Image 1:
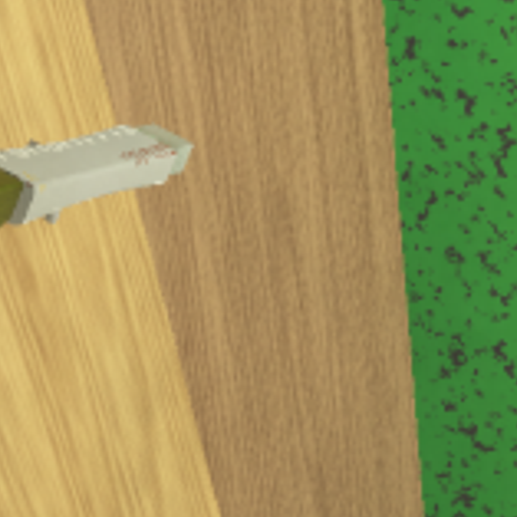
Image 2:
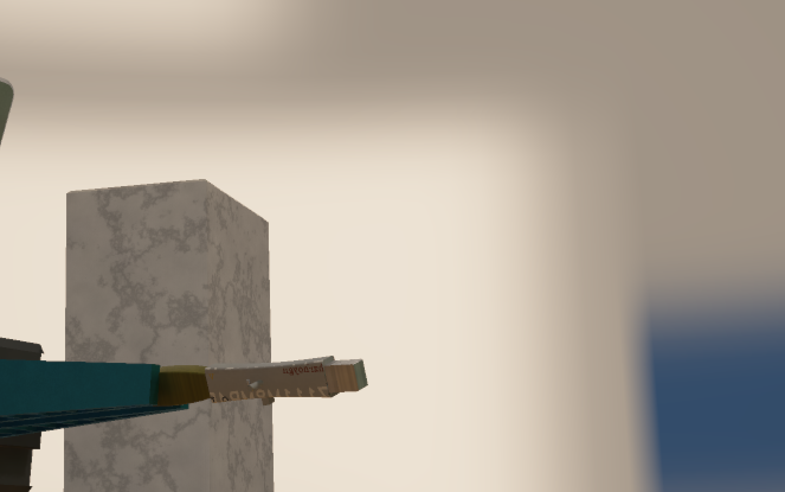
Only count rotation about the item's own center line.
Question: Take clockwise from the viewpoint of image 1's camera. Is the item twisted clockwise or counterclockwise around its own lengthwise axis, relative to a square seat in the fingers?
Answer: clockwise
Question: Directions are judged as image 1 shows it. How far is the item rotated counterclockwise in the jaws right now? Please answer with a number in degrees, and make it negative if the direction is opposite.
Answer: -24
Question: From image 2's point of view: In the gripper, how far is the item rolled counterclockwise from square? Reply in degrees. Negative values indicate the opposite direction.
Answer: 24
